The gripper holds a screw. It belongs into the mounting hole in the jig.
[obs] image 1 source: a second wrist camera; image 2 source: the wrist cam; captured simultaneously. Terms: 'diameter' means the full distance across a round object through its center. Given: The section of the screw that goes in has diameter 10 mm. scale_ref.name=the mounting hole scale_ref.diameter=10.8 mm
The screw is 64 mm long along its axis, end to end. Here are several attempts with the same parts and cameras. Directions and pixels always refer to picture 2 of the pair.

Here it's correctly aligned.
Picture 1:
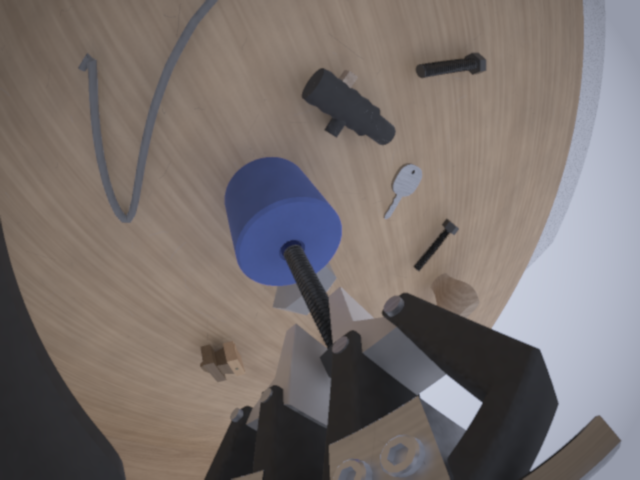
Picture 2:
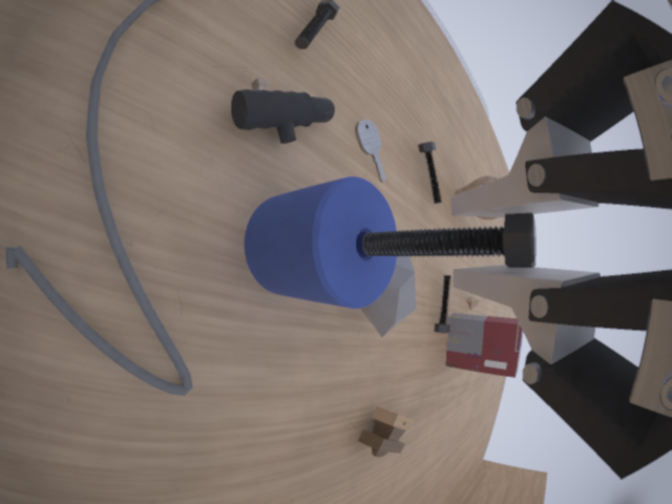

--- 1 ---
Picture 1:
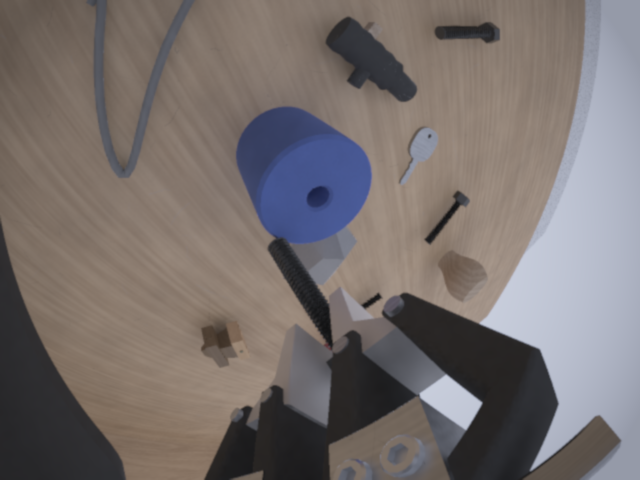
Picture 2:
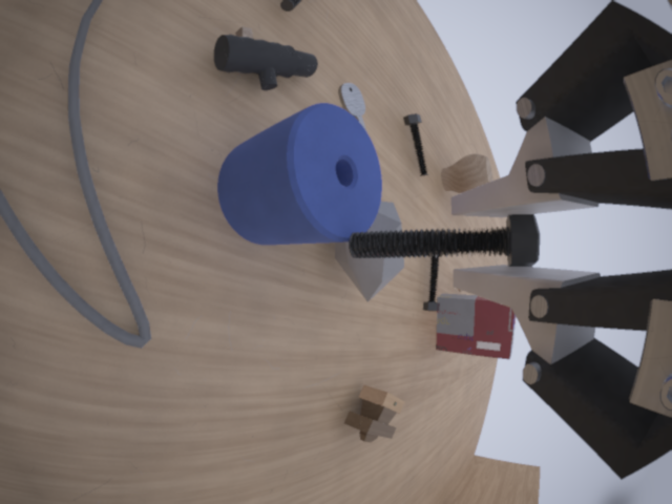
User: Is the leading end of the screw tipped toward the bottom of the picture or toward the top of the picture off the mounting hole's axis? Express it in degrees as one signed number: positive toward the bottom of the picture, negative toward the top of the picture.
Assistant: -2
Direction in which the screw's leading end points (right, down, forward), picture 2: [-0.88, 0.02, 0.48]
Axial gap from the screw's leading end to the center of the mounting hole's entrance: 1.1 mm

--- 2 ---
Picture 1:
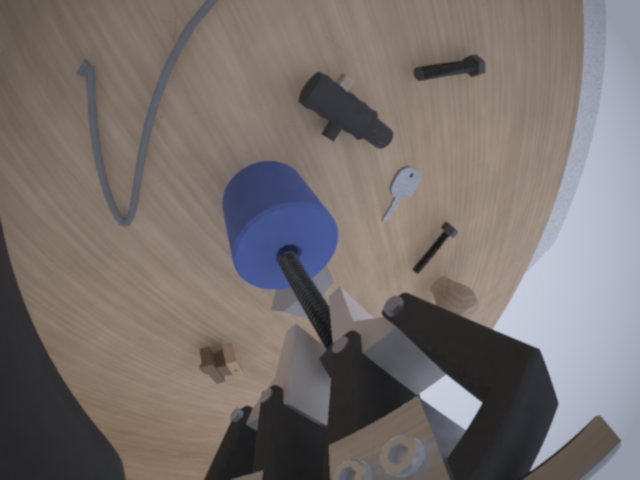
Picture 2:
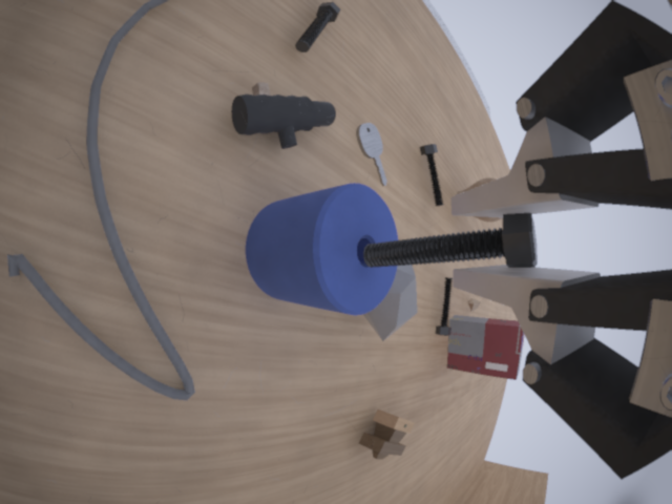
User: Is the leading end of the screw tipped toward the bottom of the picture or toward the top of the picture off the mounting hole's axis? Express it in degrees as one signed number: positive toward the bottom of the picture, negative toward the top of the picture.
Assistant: 5
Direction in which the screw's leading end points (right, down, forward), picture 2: [-0.71, 0.08, 0.70]
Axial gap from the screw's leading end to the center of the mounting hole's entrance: 1.2 mm

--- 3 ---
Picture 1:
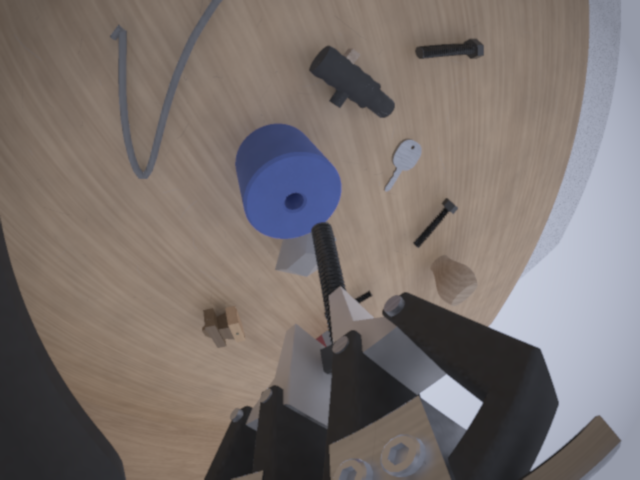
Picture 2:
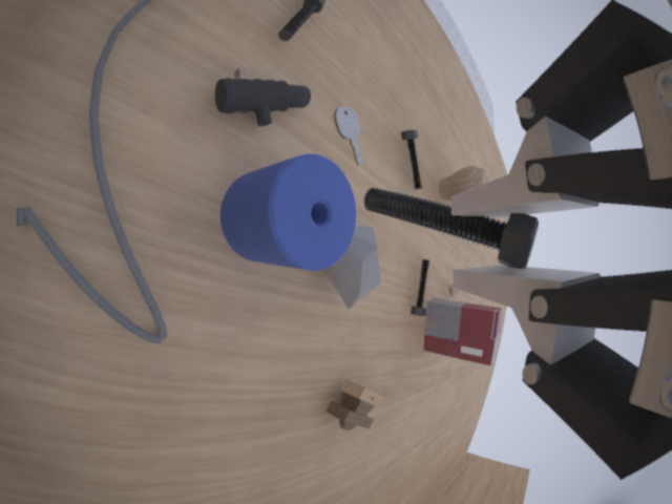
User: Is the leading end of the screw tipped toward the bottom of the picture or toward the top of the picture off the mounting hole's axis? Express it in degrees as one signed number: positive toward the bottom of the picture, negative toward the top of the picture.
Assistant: -15
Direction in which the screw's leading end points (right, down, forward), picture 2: [-0.71, -0.31, 0.64]
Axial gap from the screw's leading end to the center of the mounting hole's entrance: 26.2 mm

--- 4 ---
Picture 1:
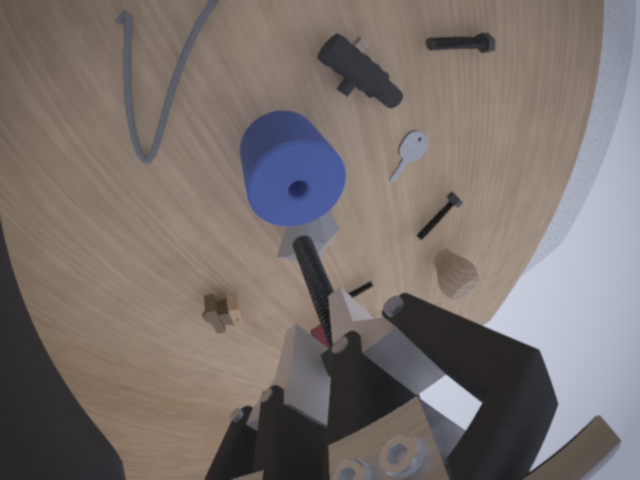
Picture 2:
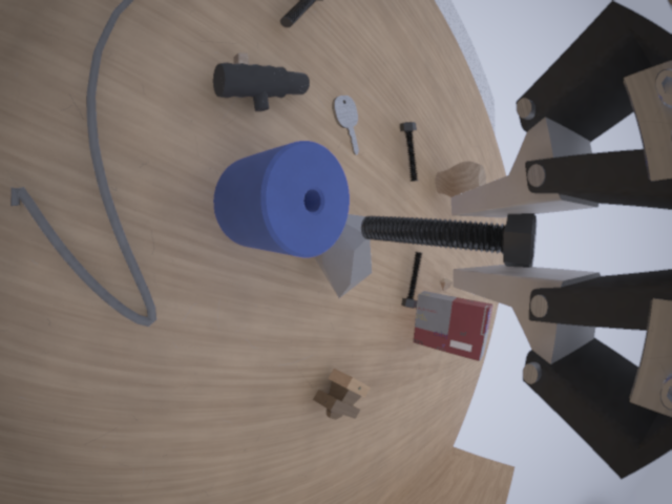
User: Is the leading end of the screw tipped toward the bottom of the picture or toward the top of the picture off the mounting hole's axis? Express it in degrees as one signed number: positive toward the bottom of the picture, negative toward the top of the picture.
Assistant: 0
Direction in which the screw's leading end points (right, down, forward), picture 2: [-0.74, -0.11, 0.67]
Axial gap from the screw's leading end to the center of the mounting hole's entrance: 27.6 mm

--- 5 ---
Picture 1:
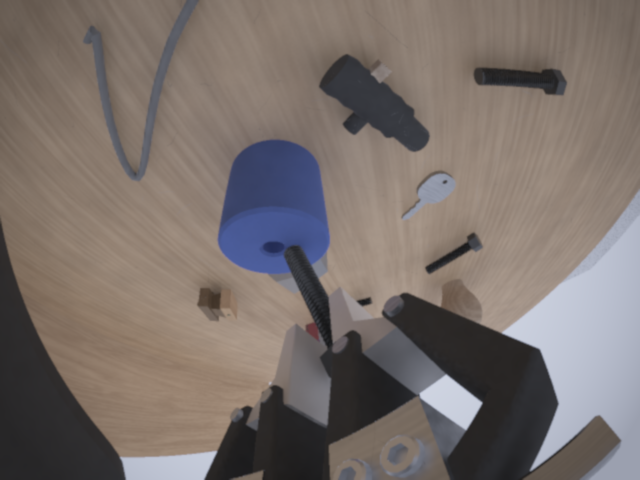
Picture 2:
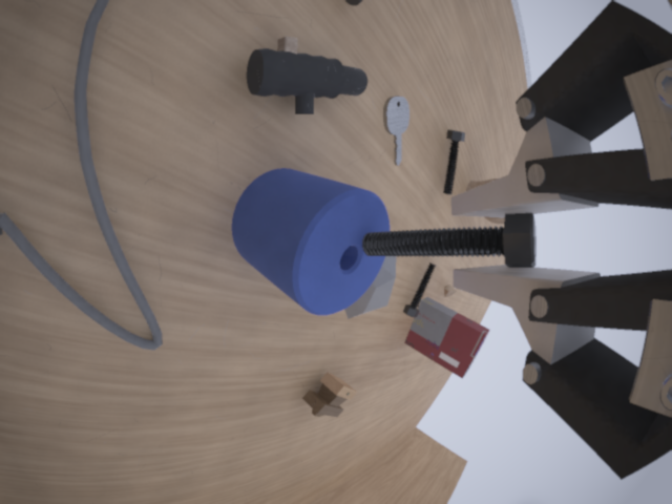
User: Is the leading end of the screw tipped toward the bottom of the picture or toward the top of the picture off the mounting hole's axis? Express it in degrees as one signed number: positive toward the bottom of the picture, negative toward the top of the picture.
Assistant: 20
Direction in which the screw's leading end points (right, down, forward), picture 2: [-0.72, 0.00, 0.69]
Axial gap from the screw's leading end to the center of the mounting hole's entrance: 1.8 mm
